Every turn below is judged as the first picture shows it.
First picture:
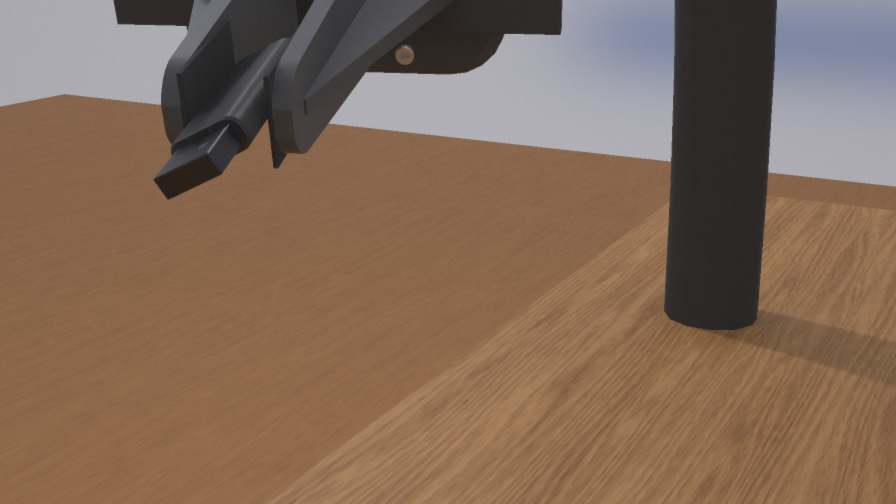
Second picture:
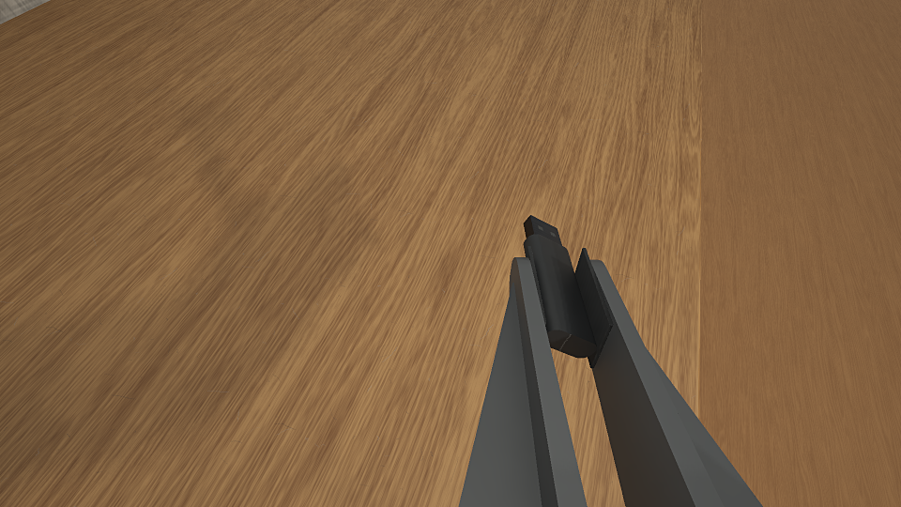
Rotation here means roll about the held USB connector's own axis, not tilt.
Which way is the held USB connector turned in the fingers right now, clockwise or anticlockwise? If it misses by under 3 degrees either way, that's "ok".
Anticlockwise
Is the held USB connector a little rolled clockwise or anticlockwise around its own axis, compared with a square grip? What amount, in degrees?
28 degrees anticlockwise
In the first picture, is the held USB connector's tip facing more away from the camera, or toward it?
Toward
